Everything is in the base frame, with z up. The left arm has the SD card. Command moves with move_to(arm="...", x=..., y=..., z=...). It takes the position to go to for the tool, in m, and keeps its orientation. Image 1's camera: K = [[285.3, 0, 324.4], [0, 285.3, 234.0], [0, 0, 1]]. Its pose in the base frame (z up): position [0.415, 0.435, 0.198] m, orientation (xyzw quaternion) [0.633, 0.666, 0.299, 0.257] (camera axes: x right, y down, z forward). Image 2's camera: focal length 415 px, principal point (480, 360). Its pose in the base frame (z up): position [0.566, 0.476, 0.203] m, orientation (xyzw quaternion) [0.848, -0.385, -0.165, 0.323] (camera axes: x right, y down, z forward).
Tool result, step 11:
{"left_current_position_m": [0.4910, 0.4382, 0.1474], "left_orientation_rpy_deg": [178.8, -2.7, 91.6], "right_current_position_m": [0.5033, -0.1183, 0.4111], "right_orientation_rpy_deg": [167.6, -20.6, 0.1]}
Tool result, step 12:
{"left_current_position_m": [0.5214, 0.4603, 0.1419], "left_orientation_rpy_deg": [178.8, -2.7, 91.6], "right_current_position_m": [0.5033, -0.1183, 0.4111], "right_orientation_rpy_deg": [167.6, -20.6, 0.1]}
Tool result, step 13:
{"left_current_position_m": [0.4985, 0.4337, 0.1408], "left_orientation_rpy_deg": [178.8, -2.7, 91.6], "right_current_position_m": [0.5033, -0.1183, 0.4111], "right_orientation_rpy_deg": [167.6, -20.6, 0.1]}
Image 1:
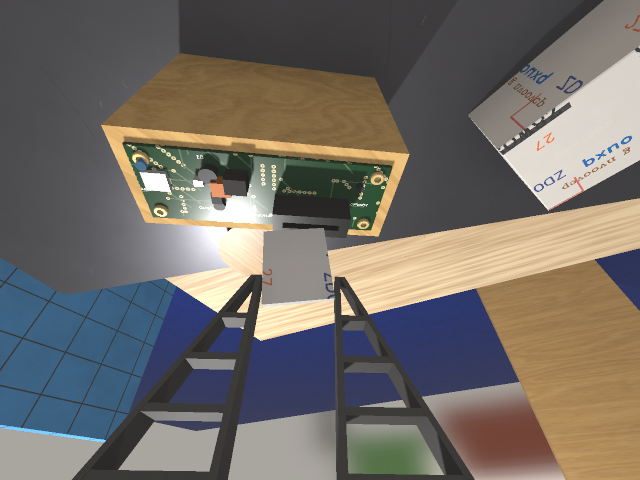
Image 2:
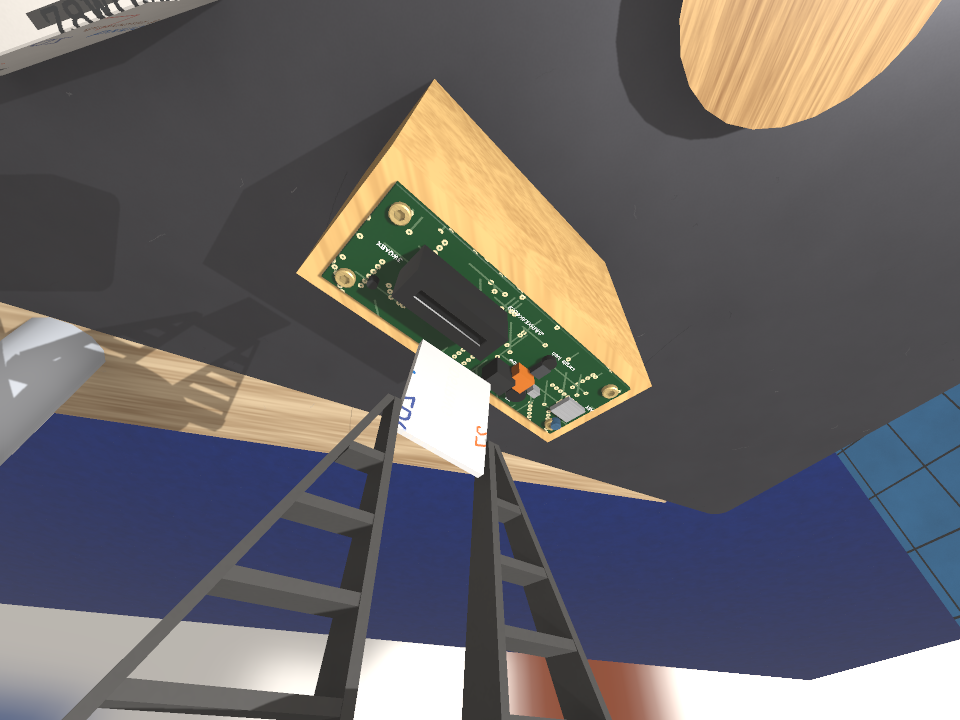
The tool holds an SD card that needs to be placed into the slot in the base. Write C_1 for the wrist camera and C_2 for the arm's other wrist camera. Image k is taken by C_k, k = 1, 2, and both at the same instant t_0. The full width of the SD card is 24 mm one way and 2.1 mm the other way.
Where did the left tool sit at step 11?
[0.4910, 0.4382, 0.1474]
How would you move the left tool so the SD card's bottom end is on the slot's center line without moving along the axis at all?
move_to(arm="left", x=0.5046, y=0.4407, z=0.1408)
